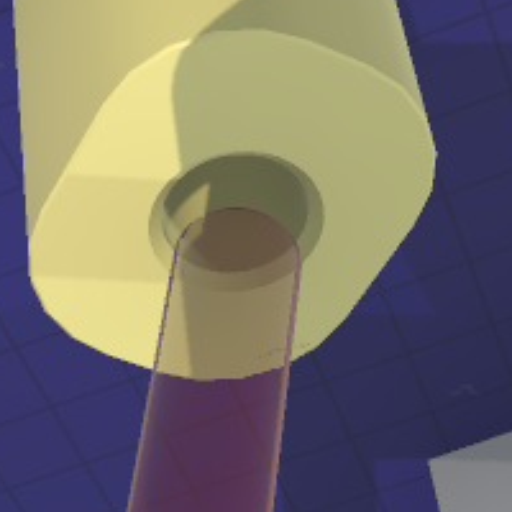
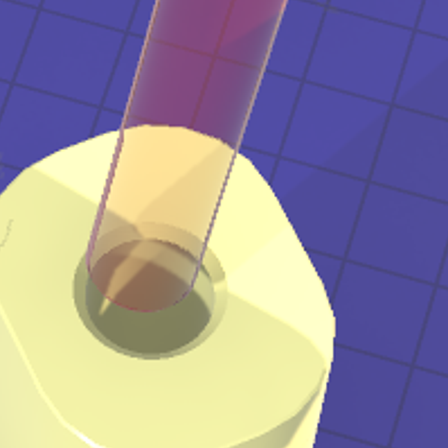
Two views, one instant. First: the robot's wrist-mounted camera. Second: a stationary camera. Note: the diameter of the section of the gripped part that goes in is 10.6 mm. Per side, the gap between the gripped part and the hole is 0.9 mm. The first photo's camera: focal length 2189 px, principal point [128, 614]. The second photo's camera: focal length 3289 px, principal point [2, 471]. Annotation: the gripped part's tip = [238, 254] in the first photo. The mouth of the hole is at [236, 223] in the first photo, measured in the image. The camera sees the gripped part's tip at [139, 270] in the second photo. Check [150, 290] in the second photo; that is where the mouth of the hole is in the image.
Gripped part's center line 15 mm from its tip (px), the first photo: [220, 373]
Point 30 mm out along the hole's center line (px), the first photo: [277, 479]
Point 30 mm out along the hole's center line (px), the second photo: [168, 123]
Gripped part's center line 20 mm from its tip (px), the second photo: [180, 135]
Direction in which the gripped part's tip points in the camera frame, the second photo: [-0.15, 0.55, 0.82]
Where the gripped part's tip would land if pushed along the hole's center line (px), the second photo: [138, 281]
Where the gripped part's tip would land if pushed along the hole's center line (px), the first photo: [236, 237]
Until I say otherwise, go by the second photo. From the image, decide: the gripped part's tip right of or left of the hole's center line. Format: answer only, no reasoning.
Left
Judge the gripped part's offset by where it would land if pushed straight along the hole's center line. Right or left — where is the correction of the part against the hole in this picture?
Right
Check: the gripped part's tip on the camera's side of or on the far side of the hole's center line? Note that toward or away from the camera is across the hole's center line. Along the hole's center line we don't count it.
Far side
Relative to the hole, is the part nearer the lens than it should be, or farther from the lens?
Farther
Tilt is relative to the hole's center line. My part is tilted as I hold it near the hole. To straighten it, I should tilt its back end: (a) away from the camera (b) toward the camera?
b
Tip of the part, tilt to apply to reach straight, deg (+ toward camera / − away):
-9°
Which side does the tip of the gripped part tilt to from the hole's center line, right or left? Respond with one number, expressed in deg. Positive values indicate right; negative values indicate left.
-7
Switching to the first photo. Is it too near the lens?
No
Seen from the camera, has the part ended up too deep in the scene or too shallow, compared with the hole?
Too deep
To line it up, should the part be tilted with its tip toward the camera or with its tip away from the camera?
Tilt it 3° with its tip toward the camera.
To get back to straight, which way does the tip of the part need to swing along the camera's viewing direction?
Toward the camera
